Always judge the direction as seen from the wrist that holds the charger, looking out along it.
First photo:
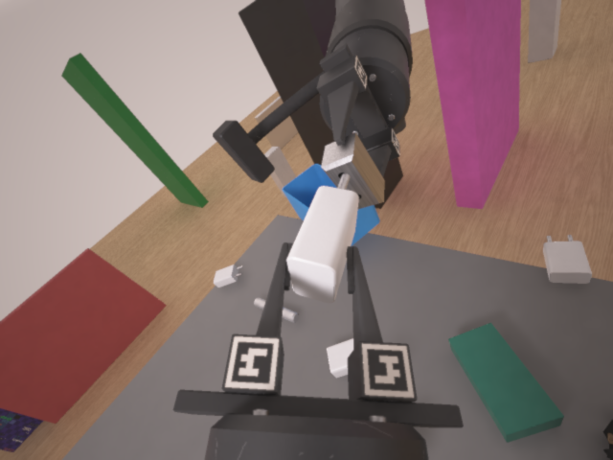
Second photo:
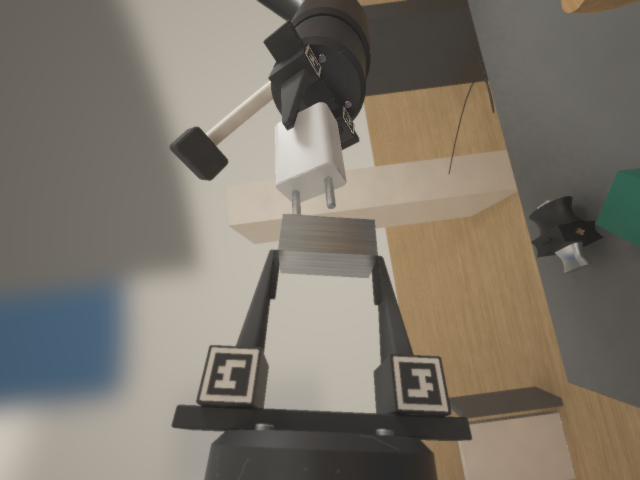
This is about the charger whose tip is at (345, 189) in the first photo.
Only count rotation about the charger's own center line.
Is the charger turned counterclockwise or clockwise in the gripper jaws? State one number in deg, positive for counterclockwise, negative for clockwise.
6
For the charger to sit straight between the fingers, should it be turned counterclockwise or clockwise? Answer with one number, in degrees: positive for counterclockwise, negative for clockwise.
-6
